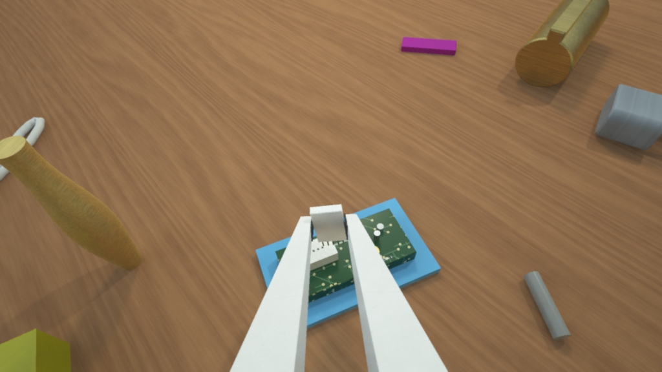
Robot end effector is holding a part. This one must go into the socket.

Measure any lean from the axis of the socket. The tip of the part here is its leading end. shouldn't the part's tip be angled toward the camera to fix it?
yes
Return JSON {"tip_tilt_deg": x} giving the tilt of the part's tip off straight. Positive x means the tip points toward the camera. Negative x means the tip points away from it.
{"tip_tilt_deg": -1.8}
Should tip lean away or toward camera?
toward
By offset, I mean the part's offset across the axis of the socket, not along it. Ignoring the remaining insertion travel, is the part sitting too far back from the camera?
No.
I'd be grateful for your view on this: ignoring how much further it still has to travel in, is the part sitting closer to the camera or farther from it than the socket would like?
closer
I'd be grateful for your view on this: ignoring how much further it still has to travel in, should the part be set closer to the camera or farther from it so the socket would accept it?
farther
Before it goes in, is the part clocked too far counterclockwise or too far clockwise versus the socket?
clockwise
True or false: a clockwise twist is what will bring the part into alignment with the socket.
False
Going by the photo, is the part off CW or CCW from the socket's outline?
It's off 19.7° CW.
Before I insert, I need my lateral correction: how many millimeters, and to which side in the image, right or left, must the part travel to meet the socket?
10.7 mm, left
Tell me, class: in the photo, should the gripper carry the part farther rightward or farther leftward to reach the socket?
It should carry it farther leftward.
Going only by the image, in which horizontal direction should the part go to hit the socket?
Leftward
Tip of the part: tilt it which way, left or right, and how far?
3.4° to the left
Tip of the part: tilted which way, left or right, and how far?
3.4° to the right
